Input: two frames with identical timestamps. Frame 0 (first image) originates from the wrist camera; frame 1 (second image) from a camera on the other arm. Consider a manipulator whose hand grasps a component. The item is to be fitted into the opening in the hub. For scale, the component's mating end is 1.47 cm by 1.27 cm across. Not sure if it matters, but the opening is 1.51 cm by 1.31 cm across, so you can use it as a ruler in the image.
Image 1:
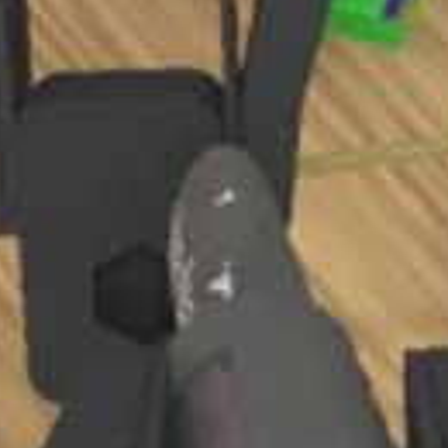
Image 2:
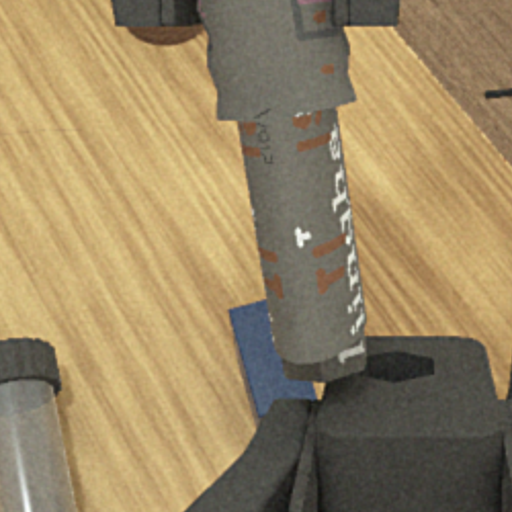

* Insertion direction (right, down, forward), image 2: [0.00, 0.98, 0.21]
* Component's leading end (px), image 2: [327, 366]
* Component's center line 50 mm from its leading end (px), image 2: [278, 49]
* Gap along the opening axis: 2.7 mm
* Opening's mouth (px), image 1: [143, 294]
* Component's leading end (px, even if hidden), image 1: [222, 248]
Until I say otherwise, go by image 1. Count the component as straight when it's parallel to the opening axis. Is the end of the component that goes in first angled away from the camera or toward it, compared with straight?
away
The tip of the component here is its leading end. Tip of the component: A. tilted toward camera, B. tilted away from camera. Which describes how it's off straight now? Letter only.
B
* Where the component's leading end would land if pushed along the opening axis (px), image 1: [223, 240]
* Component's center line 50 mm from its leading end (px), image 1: [271, 429]
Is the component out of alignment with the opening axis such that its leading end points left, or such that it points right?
Left
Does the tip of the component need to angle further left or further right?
Further right
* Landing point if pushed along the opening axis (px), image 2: [327, 382]
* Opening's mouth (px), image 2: [394, 366]
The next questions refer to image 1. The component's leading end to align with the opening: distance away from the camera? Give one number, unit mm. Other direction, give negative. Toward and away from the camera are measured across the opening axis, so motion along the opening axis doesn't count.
8.9
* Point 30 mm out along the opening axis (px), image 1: [123, 400]
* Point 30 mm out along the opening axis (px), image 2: [394, 189]
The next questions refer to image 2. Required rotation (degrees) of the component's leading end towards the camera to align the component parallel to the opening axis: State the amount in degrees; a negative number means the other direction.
0
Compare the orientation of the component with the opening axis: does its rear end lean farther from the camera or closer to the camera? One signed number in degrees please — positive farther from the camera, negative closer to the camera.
0
